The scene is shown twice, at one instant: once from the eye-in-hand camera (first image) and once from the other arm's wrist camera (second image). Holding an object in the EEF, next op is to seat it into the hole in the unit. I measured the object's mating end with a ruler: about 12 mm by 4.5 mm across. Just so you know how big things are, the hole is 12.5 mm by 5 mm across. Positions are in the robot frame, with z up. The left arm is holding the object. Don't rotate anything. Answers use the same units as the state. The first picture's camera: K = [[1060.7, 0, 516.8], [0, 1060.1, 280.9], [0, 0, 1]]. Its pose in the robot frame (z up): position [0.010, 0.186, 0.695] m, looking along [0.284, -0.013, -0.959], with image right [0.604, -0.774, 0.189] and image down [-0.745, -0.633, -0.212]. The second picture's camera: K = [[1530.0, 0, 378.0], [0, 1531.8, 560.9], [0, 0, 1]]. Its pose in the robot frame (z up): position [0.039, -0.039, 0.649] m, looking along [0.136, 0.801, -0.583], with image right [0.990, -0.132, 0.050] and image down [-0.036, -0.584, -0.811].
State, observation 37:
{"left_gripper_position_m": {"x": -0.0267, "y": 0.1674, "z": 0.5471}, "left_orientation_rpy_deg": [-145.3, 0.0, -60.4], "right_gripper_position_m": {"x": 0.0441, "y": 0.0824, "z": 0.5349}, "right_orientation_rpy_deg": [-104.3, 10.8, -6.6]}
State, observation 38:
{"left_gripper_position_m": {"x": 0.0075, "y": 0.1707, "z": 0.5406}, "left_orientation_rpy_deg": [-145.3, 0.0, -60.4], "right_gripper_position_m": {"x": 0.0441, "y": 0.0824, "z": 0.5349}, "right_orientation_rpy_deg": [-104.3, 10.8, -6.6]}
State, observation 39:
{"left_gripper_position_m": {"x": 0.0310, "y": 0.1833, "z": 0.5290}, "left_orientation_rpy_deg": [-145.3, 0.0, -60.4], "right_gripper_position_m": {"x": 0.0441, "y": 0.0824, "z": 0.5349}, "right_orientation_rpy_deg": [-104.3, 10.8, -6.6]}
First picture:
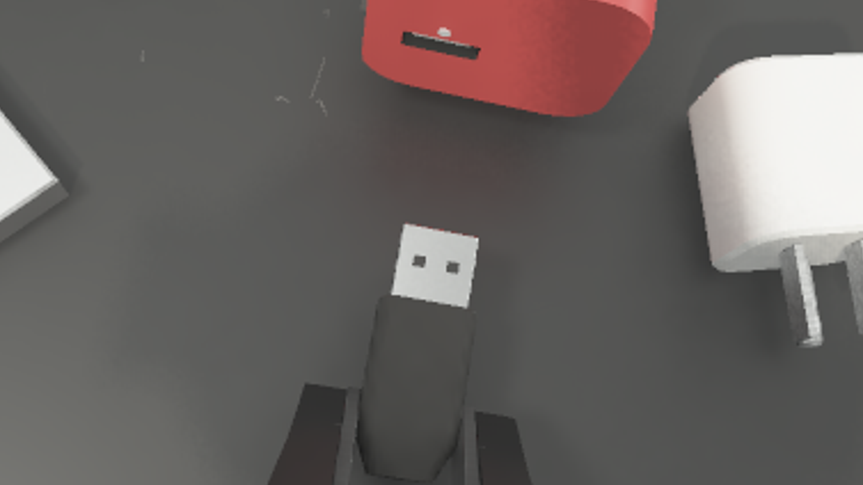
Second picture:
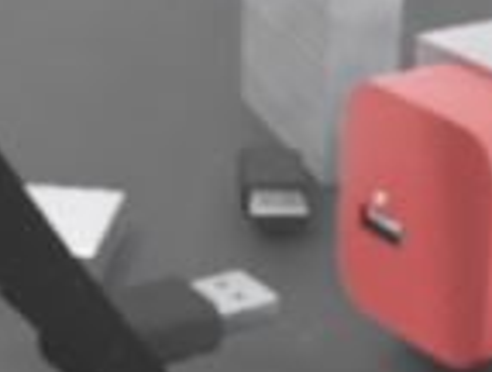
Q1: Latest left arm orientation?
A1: [-145.3, 0.0, -60.4]

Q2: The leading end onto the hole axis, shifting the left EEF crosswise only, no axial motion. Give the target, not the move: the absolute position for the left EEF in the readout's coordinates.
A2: {"x": 0.0284, "y": 0.1879, "z": 0.5329}
